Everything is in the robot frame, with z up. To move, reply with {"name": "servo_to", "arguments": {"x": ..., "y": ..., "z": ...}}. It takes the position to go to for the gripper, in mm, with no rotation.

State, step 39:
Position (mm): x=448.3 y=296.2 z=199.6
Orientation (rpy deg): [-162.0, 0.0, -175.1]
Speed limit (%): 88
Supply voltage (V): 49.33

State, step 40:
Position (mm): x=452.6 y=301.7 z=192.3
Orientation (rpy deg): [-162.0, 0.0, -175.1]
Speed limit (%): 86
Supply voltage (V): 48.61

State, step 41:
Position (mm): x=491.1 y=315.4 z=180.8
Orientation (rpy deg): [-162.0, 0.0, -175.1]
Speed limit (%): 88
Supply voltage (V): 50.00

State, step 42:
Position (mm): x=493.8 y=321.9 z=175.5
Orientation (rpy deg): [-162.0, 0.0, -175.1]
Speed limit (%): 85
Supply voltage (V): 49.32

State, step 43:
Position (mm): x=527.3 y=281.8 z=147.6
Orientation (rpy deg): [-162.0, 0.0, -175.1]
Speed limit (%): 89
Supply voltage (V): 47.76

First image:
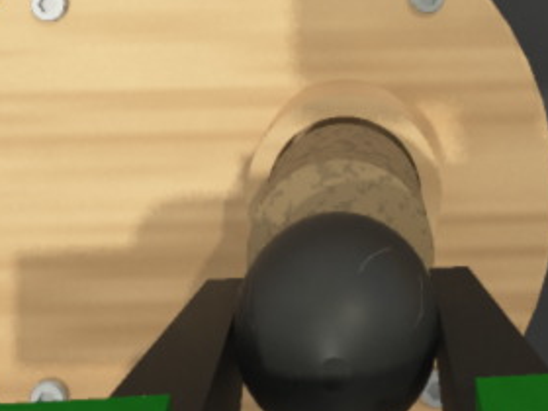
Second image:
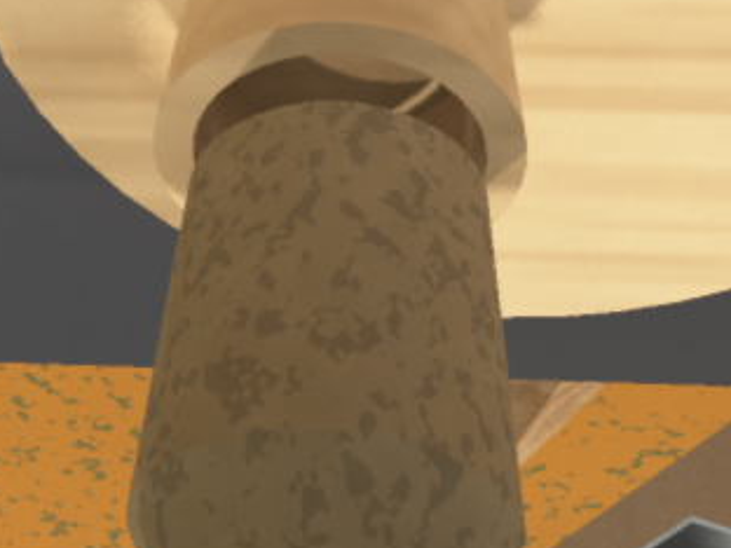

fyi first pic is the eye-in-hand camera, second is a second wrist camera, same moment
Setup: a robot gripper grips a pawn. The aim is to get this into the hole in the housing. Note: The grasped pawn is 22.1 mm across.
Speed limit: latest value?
89%
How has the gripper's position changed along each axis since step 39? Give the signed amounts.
x=79.0 y=-14.4 z=-52.0
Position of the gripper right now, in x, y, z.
x=527.3 y=281.8 z=147.6
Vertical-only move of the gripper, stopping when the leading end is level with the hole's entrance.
{"name": "servo_to", "arguments": {"x": 527.3, "y": 281.8, "z": 144.2}}
